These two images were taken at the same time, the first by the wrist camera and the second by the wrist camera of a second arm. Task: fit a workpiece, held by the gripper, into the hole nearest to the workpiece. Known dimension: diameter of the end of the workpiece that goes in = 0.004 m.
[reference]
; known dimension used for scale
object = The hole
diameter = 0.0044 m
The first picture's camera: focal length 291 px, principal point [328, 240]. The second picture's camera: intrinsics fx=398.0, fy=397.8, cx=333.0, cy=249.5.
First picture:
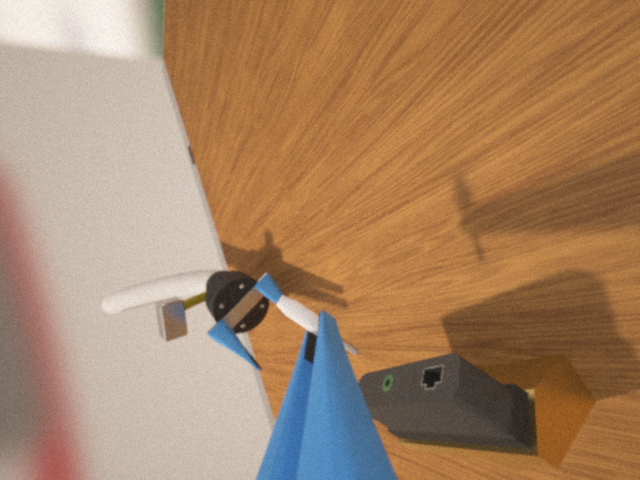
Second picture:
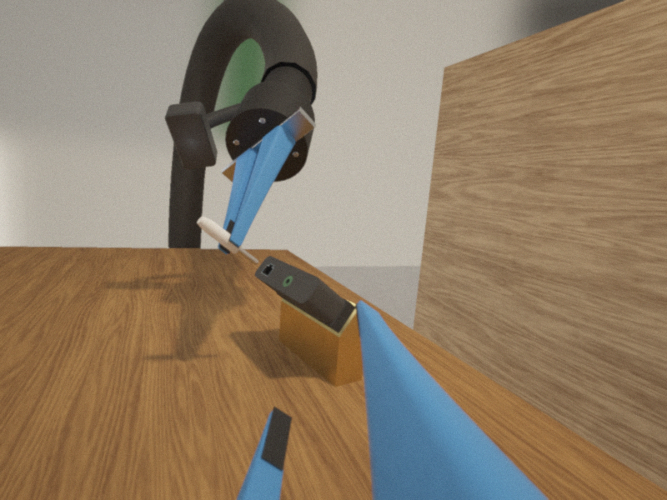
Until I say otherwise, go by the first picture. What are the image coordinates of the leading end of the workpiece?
[357, 352]
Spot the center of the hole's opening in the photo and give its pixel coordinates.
[387, 382]
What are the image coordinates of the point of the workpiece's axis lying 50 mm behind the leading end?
[279, 300]
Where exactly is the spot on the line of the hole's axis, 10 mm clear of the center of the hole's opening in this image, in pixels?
[372, 373]
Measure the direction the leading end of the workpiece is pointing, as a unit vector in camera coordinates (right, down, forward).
[0.80, 0.58, 0.13]
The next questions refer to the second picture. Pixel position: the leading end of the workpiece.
[257, 263]
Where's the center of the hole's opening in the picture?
[287, 281]
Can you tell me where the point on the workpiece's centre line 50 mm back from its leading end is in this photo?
[200, 219]
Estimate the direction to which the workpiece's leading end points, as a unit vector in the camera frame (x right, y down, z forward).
[0.64, 0.58, 0.51]
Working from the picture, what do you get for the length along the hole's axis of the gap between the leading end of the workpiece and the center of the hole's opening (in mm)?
25.3 mm
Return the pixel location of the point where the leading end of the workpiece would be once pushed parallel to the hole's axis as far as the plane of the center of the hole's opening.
[281, 282]
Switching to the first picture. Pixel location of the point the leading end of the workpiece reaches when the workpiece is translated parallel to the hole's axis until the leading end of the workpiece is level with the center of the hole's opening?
[396, 376]
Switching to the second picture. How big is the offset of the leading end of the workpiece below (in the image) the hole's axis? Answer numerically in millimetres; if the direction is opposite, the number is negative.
+3.4
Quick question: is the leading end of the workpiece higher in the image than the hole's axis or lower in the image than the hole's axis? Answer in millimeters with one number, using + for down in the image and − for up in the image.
+3.4
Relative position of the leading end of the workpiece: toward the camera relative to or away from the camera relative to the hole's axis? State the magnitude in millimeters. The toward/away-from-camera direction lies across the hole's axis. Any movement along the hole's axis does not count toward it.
away, 6.4 mm
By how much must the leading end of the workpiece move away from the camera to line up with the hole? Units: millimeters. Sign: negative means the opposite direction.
-6.4
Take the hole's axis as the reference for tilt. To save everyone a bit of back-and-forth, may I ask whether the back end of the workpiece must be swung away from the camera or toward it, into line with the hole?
Toward
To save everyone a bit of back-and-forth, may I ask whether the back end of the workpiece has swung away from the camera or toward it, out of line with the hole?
Away
